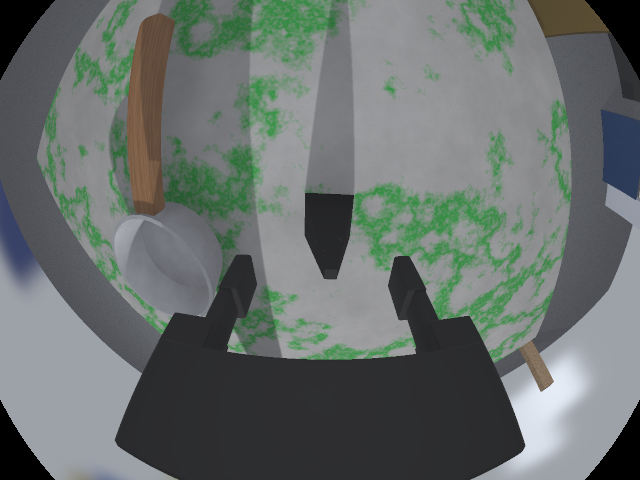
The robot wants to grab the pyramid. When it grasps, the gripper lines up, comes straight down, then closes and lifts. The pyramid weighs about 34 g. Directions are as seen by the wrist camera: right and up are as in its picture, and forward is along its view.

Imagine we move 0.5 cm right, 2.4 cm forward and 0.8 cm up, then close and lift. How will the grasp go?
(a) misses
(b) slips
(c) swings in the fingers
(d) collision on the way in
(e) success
e

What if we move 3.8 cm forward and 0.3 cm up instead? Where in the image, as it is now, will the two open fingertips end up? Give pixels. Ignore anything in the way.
(271, 257) and (372, 258)

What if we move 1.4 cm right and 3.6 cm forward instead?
(292, 263) and (393, 263)

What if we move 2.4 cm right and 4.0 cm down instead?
(307, 349) and (427, 343)

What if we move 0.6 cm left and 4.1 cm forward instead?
(263, 262) and (361, 263)

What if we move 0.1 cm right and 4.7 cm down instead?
(262, 358) and (386, 359)

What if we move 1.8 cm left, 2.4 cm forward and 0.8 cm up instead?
(237, 251) and (347, 253)

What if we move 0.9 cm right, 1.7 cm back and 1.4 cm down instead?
(266, 311) and (422, 309)
